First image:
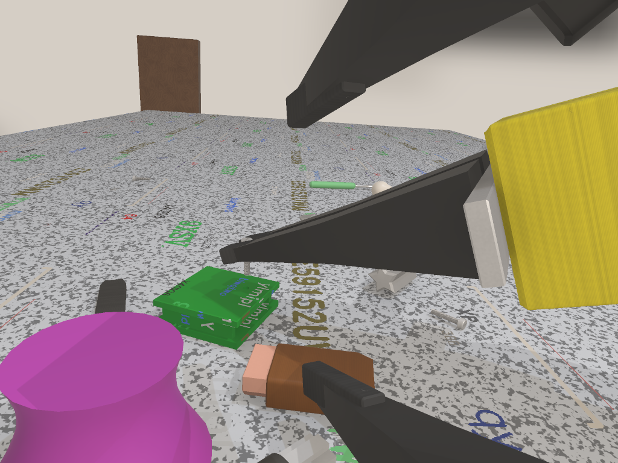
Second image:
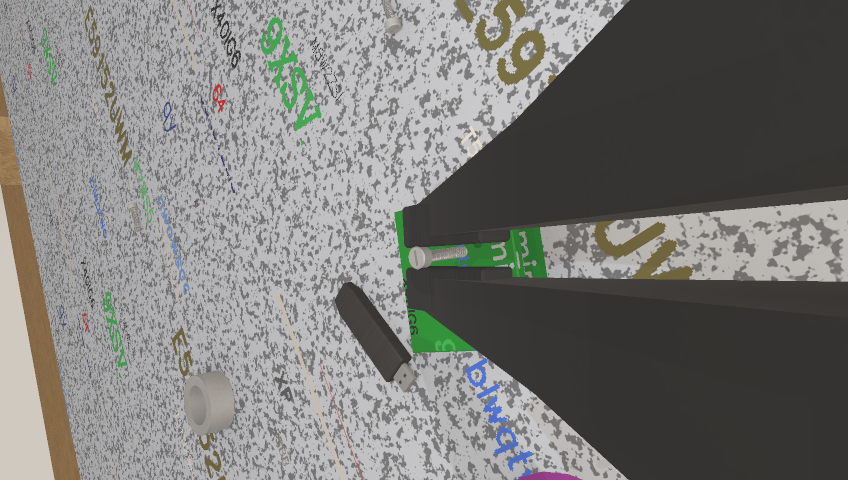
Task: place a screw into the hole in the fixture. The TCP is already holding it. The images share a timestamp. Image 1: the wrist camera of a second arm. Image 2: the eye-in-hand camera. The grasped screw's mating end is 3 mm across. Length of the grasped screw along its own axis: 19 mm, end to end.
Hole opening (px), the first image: [245, 288]
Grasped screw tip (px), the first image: [246, 274]
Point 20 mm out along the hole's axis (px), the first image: [246, 251]
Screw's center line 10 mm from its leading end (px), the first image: [246, 255]
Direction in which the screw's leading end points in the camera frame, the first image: [-0.05, 0.93, 0.35]
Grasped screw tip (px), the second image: [463, 251]
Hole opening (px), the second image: [477, 242]
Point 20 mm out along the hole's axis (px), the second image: [430, 244]
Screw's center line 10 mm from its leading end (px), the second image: [439, 254]
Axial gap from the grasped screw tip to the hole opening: 0.009 m
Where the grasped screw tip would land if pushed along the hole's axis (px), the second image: [483, 250]
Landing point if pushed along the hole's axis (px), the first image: [246, 290]
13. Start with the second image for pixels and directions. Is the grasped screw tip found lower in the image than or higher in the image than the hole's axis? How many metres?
0.002 m lower
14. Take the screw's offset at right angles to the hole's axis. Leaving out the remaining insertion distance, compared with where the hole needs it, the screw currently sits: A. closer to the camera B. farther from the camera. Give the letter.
A
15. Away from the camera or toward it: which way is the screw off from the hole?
toward
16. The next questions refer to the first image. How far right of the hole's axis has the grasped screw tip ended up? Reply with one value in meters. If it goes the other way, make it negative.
0.000
